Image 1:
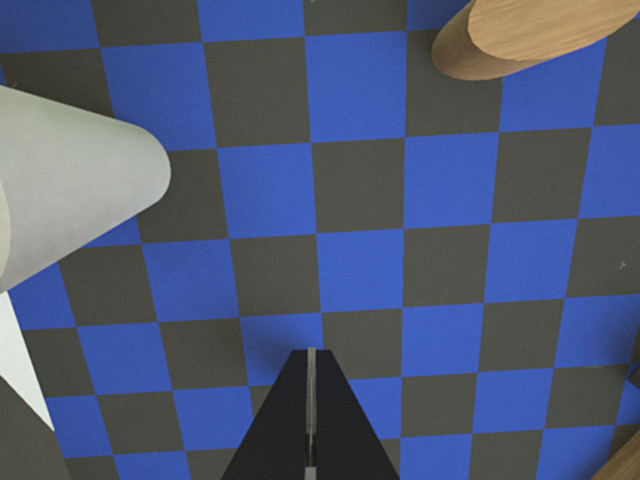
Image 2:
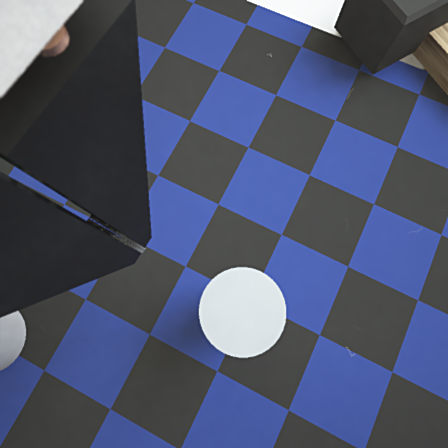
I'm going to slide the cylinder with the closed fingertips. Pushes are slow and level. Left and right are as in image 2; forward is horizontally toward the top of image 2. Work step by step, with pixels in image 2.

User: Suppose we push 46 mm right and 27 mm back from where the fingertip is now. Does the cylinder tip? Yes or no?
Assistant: Center of mass: [238, 308]
Path: [133, 244] to [228, 302]
The push is 70 mm up, and the edge of the base is 17 mm past the center of mass.
Tipping takes table friction over about 0.2, and most tables have more.
Answer: Yes
